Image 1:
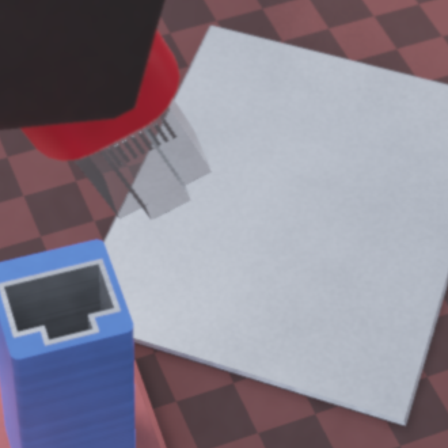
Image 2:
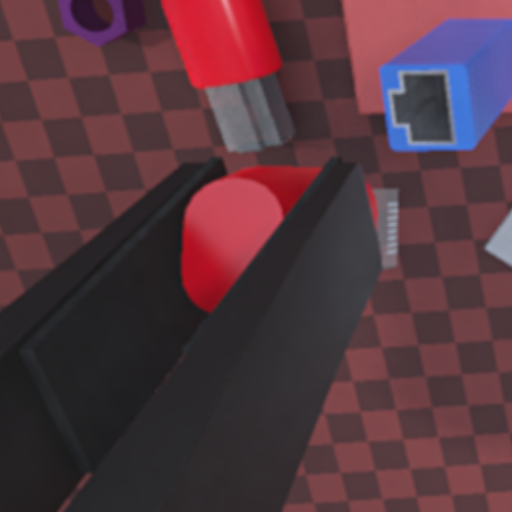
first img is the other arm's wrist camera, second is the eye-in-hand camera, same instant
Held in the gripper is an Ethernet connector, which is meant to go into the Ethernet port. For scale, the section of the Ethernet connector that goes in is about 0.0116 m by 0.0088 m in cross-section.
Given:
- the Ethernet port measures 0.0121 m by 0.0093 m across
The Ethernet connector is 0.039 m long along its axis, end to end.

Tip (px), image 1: (157, 175)
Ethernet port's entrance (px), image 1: (58, 297)
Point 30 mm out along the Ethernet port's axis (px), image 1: (46, 130)
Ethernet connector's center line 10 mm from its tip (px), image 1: (123, 126)
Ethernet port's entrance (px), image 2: (427, 108)
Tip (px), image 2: (376, 227)
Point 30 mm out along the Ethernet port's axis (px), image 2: (356, 177)
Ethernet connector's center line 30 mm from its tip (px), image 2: (273, 241)
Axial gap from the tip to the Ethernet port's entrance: 0.0213 m
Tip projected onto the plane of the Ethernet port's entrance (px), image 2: (422, 172)
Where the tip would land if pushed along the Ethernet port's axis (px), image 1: (157, 289)
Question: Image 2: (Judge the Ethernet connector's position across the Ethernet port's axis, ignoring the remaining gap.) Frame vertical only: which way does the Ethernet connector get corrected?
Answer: Toward the top
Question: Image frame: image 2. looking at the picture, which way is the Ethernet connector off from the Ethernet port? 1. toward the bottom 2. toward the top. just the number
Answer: 1
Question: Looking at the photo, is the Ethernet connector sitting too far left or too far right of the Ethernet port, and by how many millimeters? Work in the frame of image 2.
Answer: Too far left, 2.2 mm
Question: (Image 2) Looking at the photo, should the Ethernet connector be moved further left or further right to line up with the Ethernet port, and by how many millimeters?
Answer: Further right, 2.2 mm
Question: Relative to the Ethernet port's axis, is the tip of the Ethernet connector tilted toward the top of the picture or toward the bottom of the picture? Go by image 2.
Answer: Down
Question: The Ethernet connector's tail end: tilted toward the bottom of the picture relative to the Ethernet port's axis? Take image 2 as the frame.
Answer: No
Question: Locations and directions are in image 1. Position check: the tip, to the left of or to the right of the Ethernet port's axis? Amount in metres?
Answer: Right, 0.0120 m
